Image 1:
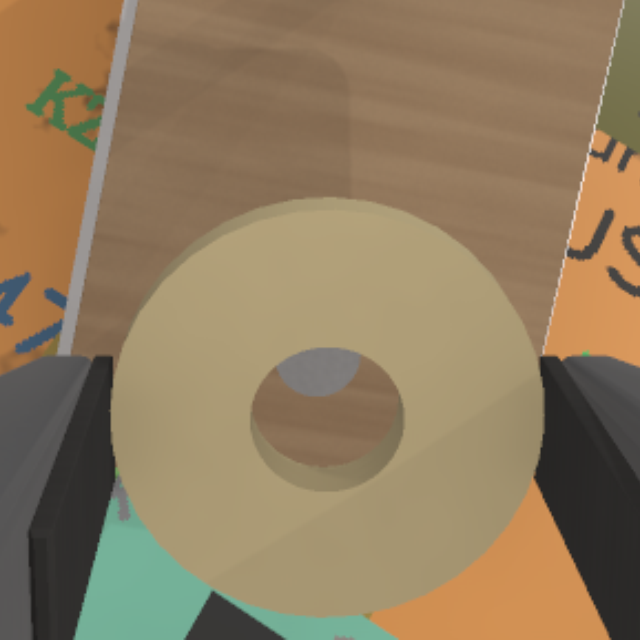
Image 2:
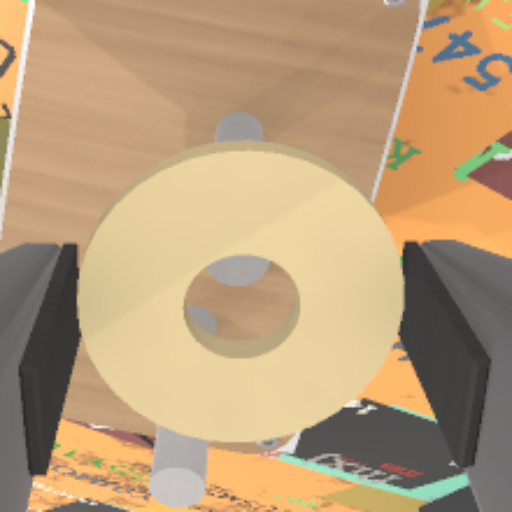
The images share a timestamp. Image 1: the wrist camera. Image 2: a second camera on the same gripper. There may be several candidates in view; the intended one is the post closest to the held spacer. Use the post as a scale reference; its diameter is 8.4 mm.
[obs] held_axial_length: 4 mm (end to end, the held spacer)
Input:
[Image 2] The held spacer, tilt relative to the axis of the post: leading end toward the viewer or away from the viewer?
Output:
Away

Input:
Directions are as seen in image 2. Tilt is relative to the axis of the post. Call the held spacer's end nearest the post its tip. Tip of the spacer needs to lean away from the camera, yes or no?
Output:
No

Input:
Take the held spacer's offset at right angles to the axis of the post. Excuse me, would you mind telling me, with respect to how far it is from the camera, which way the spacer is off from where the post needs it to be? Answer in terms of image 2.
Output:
Too near the camera

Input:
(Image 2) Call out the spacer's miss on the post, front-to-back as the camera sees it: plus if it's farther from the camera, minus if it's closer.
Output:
-0.7 mm
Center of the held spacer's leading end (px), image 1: (324, 398)
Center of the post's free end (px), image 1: (317, 355)
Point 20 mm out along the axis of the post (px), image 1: (343, 435)
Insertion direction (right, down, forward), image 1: [-0.05, -0.10, 0.99]
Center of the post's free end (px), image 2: (237, 257)
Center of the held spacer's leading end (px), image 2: (240, 291)
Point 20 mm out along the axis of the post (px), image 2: (235, 342)
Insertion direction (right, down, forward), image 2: [0.05, -0.24, 0.97]
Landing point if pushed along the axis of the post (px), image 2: (240, 253)
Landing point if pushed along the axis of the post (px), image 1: (313, 361)
